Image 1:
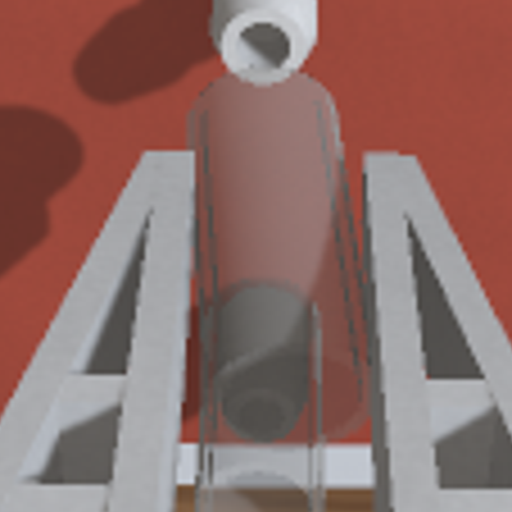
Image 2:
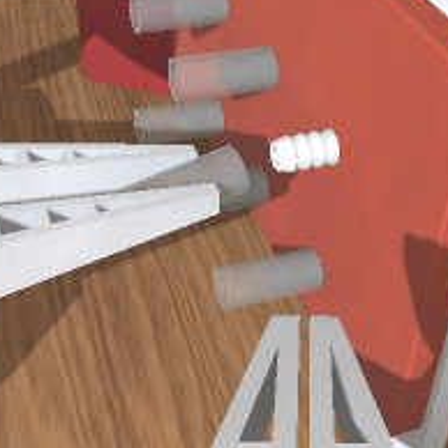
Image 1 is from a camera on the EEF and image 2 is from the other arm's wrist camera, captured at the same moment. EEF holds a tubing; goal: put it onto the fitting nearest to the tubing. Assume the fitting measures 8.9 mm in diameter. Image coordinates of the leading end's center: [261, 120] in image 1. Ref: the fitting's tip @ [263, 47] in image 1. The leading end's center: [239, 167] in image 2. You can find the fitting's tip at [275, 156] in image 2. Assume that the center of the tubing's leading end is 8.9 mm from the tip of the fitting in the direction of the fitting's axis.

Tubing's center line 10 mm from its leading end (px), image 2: [200, 183]
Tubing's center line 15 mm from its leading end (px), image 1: [277, 266]
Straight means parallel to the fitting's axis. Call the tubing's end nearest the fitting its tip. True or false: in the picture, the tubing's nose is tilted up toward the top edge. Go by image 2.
True
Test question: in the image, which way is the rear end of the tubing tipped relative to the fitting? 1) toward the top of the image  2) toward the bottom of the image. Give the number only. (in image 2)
2
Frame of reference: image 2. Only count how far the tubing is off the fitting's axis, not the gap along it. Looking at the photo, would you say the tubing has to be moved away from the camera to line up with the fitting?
No
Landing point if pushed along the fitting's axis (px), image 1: [263, 63]
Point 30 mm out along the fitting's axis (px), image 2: [150, 177]
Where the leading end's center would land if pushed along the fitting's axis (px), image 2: [275, 161]
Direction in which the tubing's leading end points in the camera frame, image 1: [-0.08, -0.65, 0.76]
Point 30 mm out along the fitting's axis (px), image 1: [256, 269]
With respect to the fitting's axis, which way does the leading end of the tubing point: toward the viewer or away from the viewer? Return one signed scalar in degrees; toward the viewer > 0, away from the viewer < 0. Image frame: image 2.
+2.7
